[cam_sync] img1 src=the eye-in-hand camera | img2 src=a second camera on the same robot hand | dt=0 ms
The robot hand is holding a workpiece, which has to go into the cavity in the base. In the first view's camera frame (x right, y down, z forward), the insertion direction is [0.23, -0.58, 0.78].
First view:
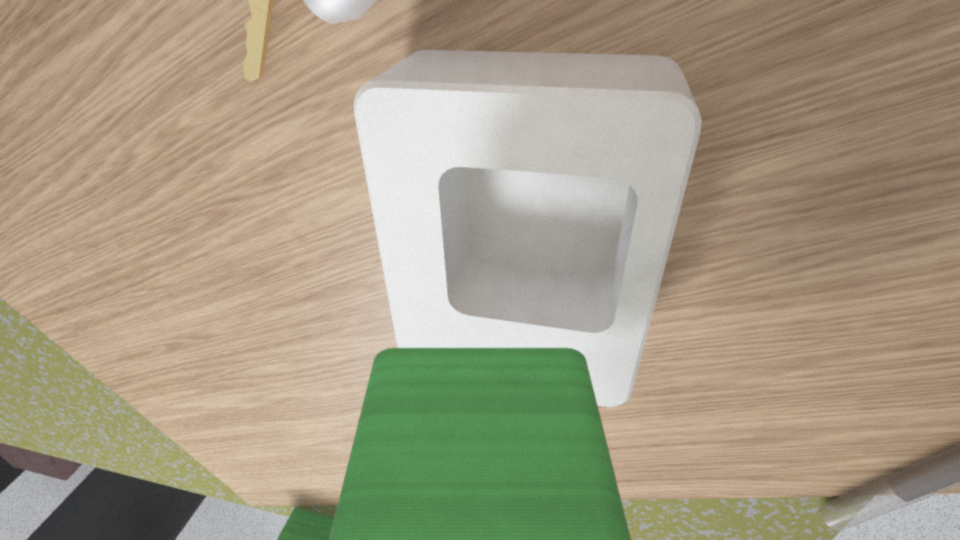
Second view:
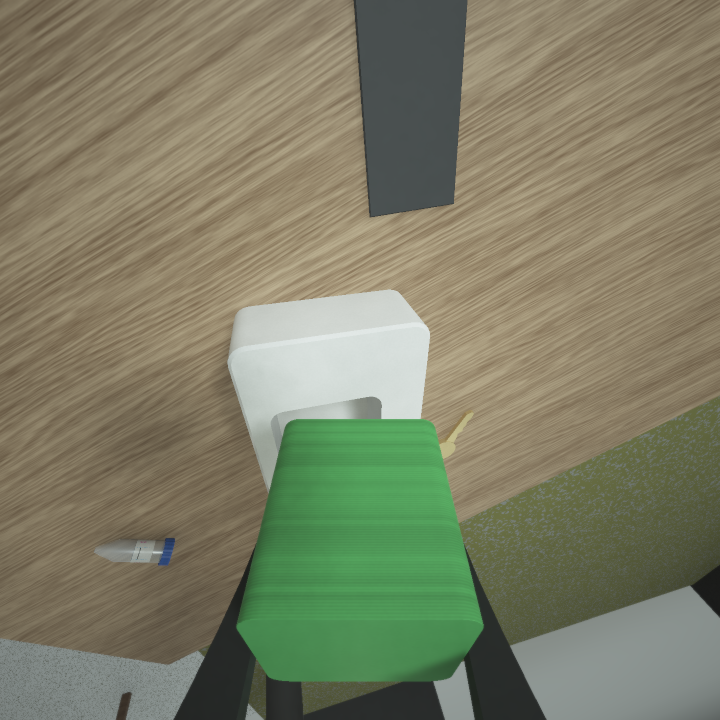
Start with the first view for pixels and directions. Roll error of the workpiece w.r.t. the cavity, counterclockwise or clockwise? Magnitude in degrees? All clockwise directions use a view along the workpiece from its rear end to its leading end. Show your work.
Across its leading end, its midline runs from (383, 415) to (576, 415)
Matched to the cavity, that would run from (383, 417) to (576, 414)
So it's rolled about 1° clockwise
Answer: 1° clockwise
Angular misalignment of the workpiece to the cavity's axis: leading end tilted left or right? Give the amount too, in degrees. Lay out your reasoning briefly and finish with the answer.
Leading end at (479, 415)
30 mm back along its center line: (479, 529)
If it were straight, that would be at (449, 526)
The difference has a component of 30.5 px right
At about 4.52 px/mm, that's 30.5 / 4.52 = 6.7 mm
Its rear end leans asin(6.7 / 30) = 13° that way, so its leading end points left
Answer: 13° left
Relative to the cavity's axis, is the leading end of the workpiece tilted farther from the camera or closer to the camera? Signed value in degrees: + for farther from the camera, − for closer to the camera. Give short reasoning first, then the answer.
If it were straight, the workpiece would be seen about 55° from end-on
It's seen about 53° from end-on
Its rear end leans 55 - 53 = 2° closer to the camera, so its leading end points farther from the camera
Answer: 2
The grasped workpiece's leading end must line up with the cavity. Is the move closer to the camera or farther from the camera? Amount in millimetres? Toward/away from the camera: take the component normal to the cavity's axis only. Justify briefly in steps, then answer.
The first view: leading end at (479, 415), cavity at (530, 257)
The second view: leading end at (359, 466), cavity at (331, 442)
Let g be the gap along the axis, d the offset away from the first view's camera, and s the offset to the right in the first view
s ≈ -2.1 mm
In the first view it looks 45.5 mm out along the axis: 0.58 g + 0.81 d + 0.01 s = 45.5
In the second view it looks 11.4 mm out along the axis: 0.76 g - 0.63 d - 0.16 s = 11.4
Solving: g = 38.4 mm, d = 28.7 mm
Answer: 28.7 mm closer
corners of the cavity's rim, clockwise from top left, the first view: (436, 164), (642, 180), (611, 335), (448, 312)
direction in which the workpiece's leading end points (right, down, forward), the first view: [0.00, -0.59, 0.81]
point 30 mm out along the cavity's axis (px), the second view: (341, 493)
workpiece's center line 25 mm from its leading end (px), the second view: (359, 531)
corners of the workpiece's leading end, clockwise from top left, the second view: (282, 418), (437, 418), (420, 504), (299, 504)
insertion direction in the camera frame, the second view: [-0.23, -0.56, 0.80]
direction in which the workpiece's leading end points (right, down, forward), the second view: [0.00, -0.59, 0.81]
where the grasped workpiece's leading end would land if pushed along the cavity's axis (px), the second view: (341, 401)
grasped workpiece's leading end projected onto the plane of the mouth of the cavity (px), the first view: (506, 321)
